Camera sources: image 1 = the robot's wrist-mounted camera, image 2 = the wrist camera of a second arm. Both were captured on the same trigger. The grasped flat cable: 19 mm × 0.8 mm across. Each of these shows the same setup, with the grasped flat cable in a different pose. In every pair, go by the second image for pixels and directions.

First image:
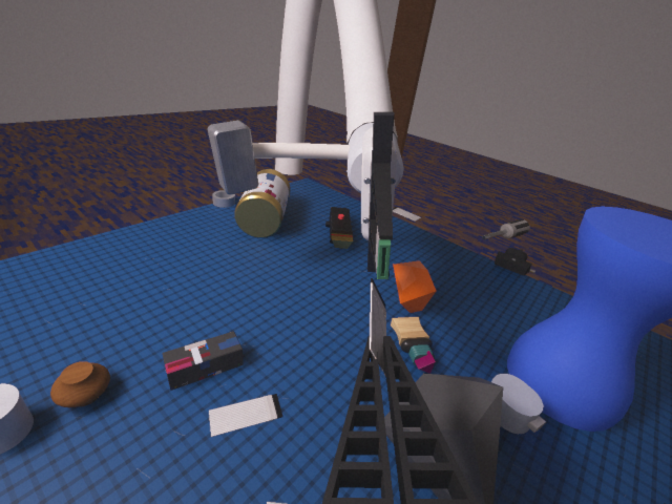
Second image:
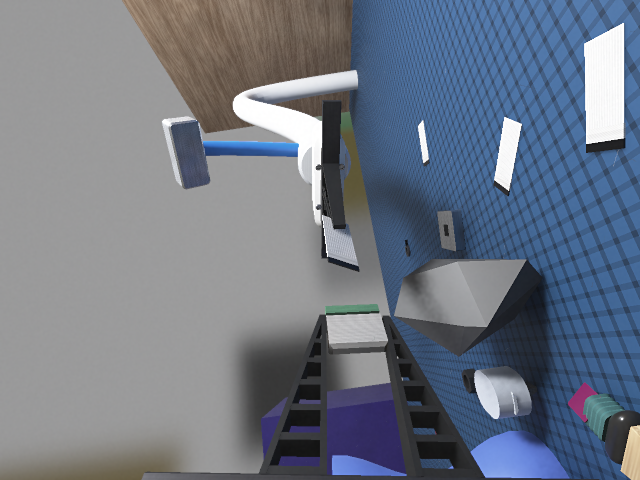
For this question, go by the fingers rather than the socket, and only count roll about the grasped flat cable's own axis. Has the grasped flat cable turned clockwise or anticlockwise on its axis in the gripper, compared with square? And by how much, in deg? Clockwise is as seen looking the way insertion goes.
24° anticlockwise

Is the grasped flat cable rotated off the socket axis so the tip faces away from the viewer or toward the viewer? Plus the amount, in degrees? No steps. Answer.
3° away

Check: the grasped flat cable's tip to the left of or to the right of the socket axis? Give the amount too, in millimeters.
0.7 mm right

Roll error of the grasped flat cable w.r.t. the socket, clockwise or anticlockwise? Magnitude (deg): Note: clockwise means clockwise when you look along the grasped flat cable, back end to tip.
24° anticlockwise

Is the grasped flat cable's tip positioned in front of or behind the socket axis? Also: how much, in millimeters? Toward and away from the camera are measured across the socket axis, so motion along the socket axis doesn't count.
4.6 mm in front

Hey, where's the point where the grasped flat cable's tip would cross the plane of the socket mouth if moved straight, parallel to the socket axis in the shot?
(351, 302)

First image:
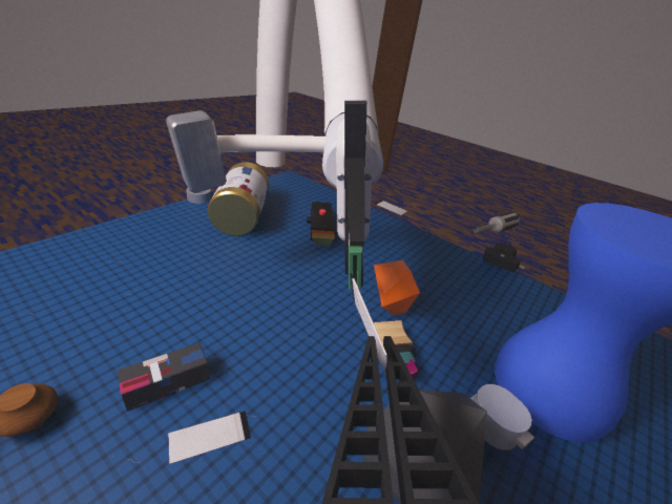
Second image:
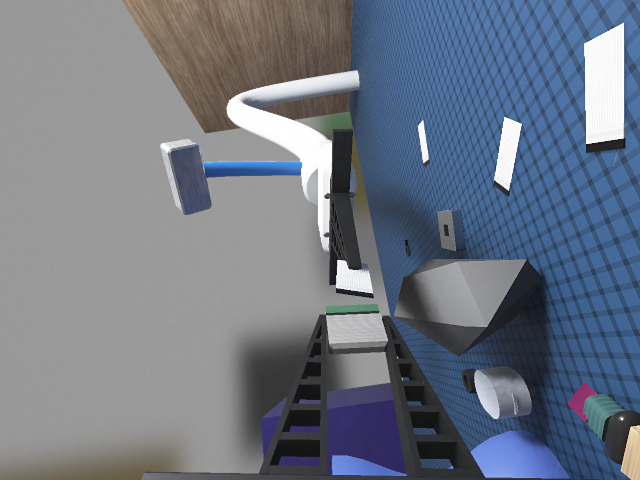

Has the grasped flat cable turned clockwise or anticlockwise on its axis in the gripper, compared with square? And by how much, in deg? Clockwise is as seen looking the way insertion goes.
6° anticlockwise

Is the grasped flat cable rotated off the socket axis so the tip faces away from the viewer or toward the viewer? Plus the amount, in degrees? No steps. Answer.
18° toward

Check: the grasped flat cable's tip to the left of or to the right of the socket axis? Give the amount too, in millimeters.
3.2 mm right

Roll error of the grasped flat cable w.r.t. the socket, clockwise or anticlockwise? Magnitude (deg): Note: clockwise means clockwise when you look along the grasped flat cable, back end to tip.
7° anticlockwise

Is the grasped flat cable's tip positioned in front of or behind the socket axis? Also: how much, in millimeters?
1.0 mm in front

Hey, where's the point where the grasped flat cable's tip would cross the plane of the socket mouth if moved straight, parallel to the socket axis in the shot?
(357, 306)

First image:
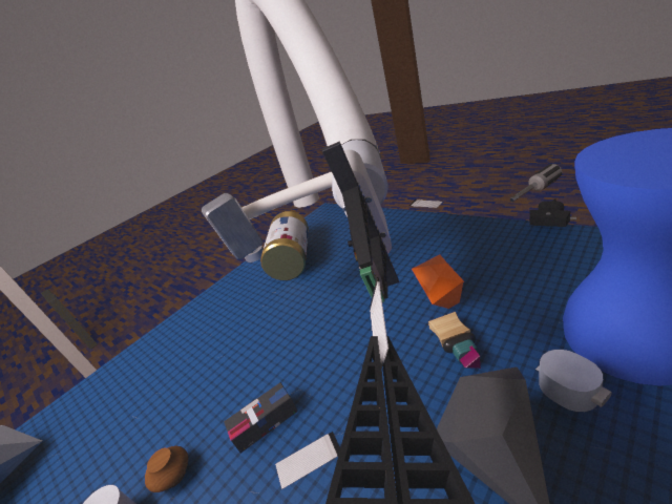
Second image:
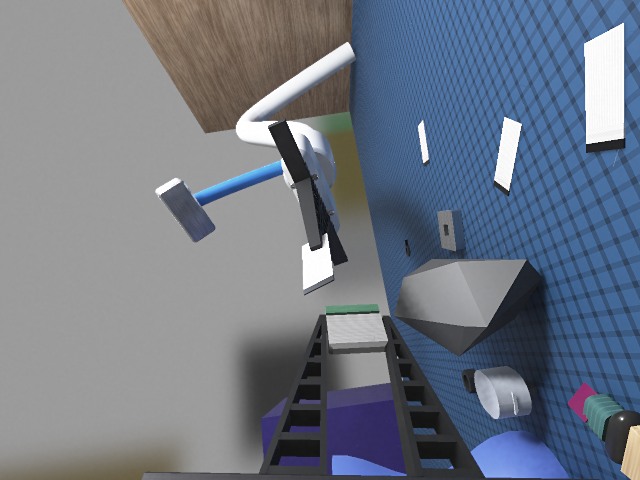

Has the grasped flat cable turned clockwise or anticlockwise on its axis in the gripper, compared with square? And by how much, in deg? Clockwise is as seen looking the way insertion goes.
9° clockwise

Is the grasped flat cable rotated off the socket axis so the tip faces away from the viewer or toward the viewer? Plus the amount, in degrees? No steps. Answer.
0°

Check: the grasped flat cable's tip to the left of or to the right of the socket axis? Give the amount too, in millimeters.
14.5 mm left

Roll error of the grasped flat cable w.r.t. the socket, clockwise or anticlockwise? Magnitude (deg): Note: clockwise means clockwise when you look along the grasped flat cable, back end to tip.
31° clockwise

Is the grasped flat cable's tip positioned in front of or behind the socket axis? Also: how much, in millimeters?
2.3 mm behind

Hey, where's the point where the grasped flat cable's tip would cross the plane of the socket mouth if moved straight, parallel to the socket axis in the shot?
(321, 316)

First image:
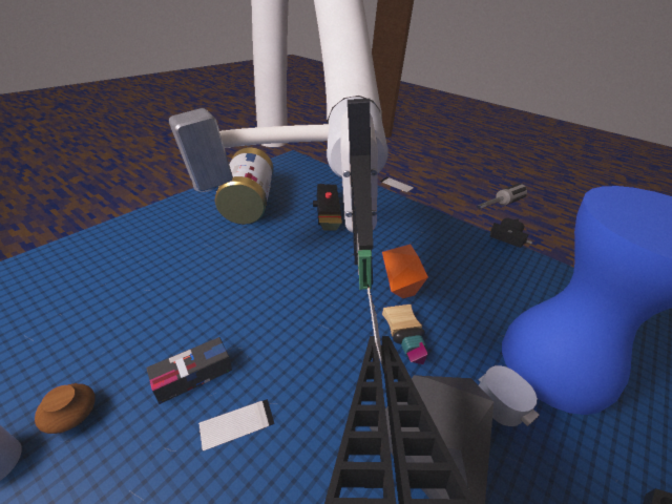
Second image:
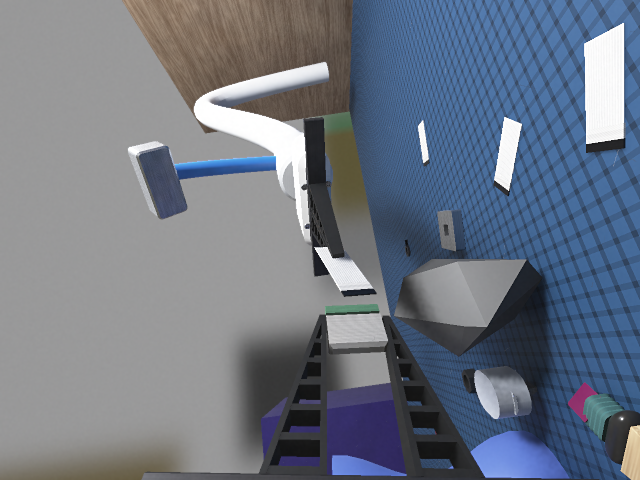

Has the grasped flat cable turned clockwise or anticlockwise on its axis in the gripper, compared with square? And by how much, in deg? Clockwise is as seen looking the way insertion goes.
14° anticlockwise

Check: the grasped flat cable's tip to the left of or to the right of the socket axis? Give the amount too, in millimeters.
6.3 mm right

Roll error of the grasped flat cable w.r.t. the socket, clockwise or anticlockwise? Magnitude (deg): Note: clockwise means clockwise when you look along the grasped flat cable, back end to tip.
11° anticlockwise

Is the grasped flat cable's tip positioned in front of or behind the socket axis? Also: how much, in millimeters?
4.0 mm behind

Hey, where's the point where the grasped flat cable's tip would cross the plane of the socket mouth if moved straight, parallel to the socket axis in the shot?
(365, 312)

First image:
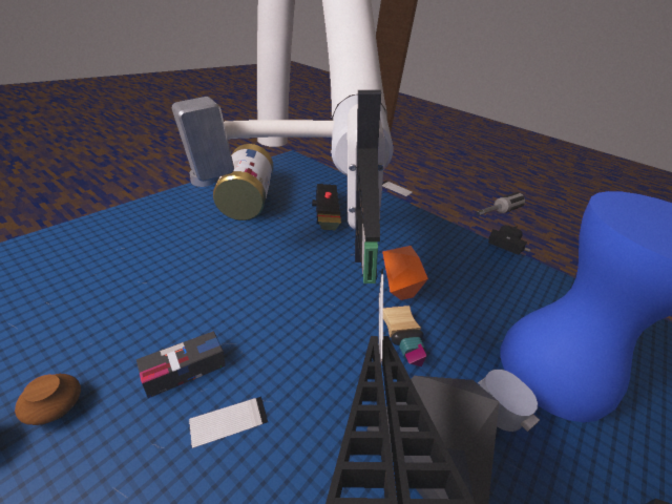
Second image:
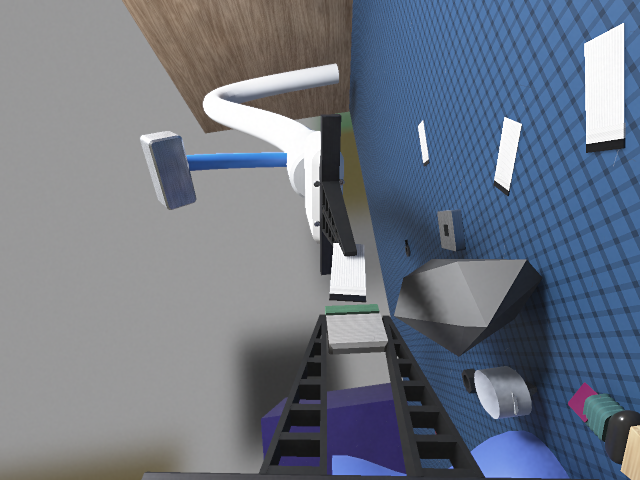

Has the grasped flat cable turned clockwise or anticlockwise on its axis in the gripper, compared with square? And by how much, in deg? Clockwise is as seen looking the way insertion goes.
0°

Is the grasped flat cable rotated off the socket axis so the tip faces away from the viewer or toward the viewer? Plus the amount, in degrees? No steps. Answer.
3° away

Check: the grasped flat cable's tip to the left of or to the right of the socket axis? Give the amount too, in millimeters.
0.8 mm left

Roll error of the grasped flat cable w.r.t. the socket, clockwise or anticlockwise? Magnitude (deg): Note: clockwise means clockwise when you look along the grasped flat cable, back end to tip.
0°

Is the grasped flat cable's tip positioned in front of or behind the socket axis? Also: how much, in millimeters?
4.6 mm behind

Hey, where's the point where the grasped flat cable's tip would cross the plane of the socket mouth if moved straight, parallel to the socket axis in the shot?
(350, 316)
